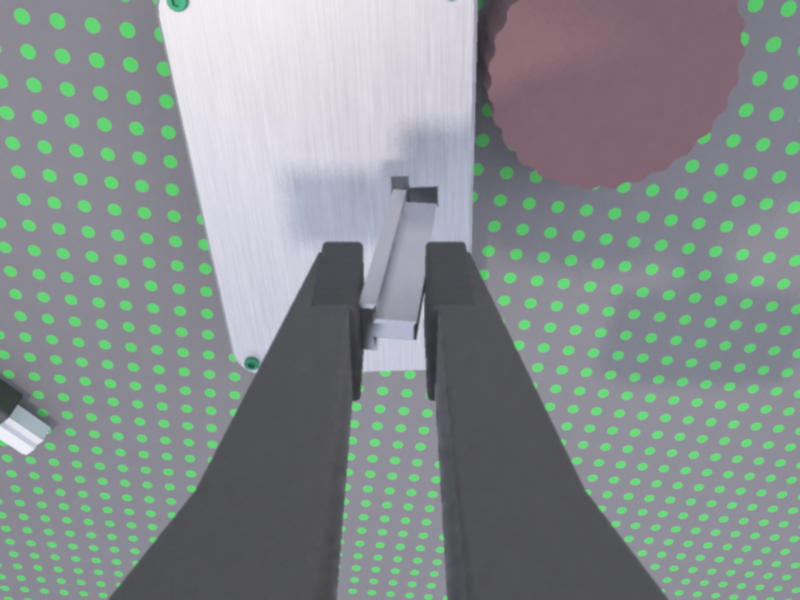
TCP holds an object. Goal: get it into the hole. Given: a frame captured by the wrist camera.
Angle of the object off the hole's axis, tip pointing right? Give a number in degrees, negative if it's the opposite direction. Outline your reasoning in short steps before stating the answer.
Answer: Tip at (415, 209)
30 mm back along its center line: (399, 280)
If it were straight, that would be at (418, 280)
The difference has a component of 19.2 px left
At about 5.24 px/mm, that's 19.2 / 5.24 = 3.7 mm
Its tail end leans asin(3.7 / 30) = 7° that way, so its tip points right
Final answer: +7
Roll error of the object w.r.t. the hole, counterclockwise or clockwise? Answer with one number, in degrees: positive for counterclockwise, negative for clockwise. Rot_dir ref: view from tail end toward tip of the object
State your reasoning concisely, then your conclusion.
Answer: Across its tip, its midline runs from (395, 208) to (434, 210)
Matched to the hole, that would run from (395, 209) to (434, 210)
So it's rolled about 2° clockwise
Final answer: -2
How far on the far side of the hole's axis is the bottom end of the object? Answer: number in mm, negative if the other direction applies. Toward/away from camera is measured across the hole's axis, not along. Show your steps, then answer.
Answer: Tip at (415, 209), hole at (414, 198)
Gap along the axis ≈ 12.8 mm
Pushed straight in, it lands at (414, 186)
Its miss has a component of 12.3 px toward the camera
Scale that way ≈ 3.76 px/mm
Offset = 12.3 / 3.76 = 3.3 mm
Final answer: -3.3
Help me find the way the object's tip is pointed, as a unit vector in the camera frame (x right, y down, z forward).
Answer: [0.12, -0.56, 0.82]
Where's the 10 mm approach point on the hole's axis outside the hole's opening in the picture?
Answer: (415, 216)
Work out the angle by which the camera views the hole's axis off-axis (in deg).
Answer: 25°
